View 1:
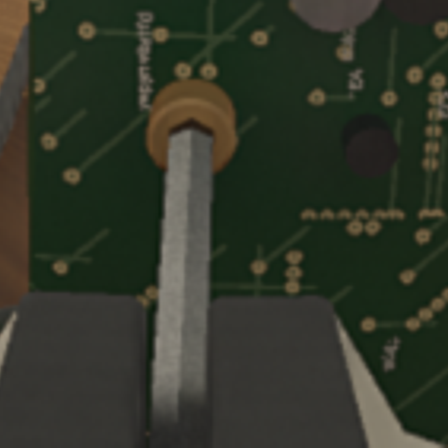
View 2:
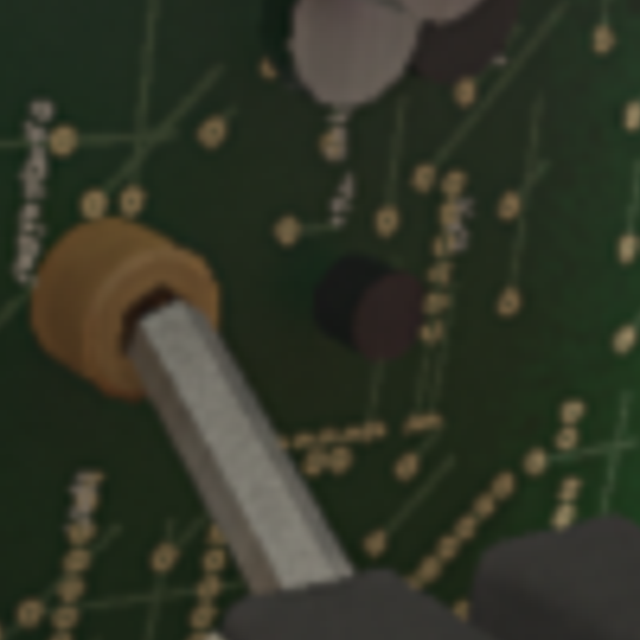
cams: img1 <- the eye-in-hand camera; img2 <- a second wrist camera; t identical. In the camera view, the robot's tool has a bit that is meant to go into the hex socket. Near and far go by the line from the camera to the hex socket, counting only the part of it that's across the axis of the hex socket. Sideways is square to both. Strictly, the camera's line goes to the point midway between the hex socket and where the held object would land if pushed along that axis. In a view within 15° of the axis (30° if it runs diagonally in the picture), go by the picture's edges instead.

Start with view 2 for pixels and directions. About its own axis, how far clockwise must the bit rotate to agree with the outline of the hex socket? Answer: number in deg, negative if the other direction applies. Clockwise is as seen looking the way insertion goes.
1
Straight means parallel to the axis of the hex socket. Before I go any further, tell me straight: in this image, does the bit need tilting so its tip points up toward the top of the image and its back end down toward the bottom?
No
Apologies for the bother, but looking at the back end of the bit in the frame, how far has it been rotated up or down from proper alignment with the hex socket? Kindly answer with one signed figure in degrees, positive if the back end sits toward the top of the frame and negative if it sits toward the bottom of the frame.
-21°
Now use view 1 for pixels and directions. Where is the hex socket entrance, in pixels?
(191, 141)
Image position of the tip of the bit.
(191, 143)
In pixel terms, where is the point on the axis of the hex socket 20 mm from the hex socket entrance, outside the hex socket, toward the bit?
(186, 251)
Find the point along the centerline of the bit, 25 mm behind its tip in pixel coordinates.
(178, 411)
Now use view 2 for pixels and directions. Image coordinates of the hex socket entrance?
(154, 326)
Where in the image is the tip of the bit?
(164, 330)
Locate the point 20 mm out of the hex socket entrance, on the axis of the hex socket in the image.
(407, 482)
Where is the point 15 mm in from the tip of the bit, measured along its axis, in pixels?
(300, 578)
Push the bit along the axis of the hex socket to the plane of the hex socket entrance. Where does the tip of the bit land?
(155, 325)
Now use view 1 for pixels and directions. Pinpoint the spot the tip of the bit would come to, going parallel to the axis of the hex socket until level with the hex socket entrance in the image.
(191, 140)
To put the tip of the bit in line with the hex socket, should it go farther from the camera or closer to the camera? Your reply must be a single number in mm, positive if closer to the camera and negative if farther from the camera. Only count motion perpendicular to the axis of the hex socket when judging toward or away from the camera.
0
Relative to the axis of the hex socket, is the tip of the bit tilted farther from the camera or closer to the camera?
closer
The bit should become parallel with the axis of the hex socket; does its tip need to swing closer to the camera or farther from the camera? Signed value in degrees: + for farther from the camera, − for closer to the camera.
24
